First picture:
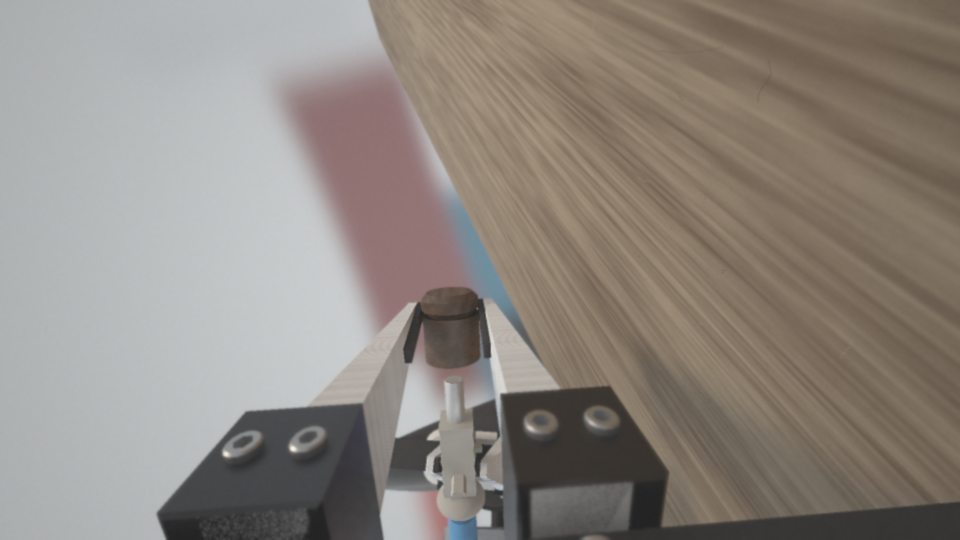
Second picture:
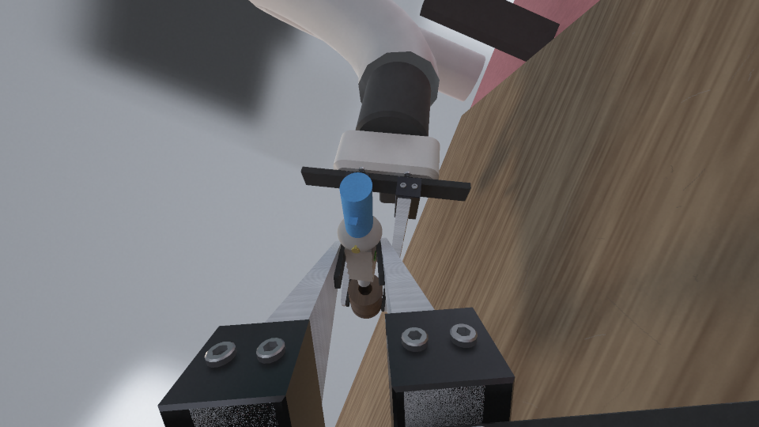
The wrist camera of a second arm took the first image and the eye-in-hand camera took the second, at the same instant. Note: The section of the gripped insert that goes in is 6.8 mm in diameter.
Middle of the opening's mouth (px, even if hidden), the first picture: (453, 356)
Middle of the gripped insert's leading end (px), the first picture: (453, 379)
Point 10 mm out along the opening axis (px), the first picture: (454, 383)
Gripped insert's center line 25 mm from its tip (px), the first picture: (457, 442)
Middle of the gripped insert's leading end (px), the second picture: (364, 281)
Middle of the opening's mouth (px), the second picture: (365, 288)
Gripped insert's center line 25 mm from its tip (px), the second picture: (362, 258)
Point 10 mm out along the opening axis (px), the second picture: (364, 280)
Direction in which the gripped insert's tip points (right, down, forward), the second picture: [-0.01, 0.62, 0.78]
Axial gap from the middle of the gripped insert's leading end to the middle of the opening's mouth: 8.5 mm
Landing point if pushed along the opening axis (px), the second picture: (364, 287)
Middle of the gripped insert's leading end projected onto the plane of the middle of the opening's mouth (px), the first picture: (452, 357)
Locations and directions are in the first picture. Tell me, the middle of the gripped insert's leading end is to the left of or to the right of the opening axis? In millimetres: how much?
0.3 mm left
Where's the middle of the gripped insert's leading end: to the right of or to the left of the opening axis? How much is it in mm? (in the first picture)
0.3 mm left
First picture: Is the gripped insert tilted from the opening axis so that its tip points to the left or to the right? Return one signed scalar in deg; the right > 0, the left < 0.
0
